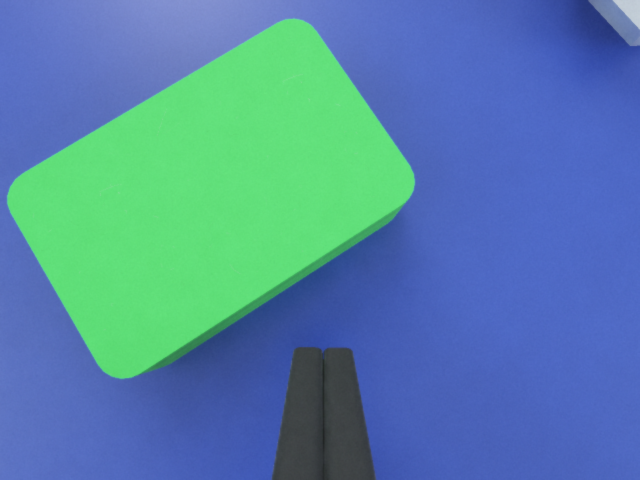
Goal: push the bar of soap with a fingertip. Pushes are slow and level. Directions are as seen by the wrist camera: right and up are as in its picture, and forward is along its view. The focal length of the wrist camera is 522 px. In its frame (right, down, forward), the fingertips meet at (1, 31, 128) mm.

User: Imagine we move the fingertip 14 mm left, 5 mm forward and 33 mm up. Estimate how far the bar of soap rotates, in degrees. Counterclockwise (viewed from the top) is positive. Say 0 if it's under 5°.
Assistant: 6

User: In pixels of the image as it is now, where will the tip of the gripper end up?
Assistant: (266, 232)

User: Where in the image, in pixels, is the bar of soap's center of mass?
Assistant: (221, 200)
